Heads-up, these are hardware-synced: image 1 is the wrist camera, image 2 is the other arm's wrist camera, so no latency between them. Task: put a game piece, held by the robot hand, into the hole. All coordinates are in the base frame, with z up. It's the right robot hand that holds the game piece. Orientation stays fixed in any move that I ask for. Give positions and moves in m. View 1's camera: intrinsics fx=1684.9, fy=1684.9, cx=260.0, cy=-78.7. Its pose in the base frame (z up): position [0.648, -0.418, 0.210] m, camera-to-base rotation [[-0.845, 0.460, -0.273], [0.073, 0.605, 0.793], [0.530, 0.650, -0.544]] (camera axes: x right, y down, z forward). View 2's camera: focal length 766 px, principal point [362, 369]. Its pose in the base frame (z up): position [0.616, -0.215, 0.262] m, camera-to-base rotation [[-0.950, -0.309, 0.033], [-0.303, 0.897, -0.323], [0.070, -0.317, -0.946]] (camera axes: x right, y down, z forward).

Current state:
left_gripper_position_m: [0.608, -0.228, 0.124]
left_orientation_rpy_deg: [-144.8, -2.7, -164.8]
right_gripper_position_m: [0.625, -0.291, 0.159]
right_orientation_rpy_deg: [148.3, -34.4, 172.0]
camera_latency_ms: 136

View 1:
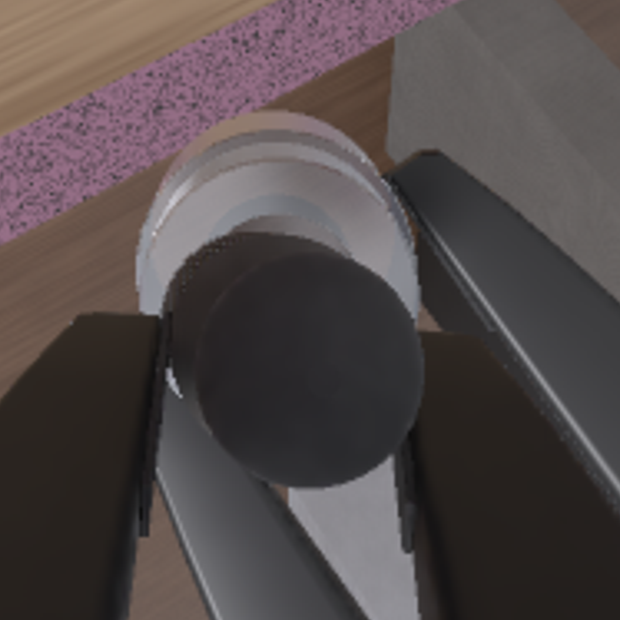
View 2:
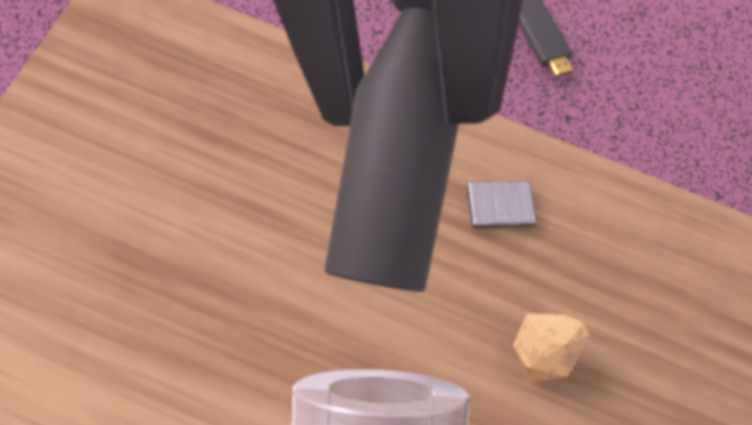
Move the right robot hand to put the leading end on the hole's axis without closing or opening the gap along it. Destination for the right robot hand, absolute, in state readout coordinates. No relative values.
[0.623, -0.290, 0.161]
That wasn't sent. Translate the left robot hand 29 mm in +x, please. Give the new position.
[0.637, -0.228, 0.124]
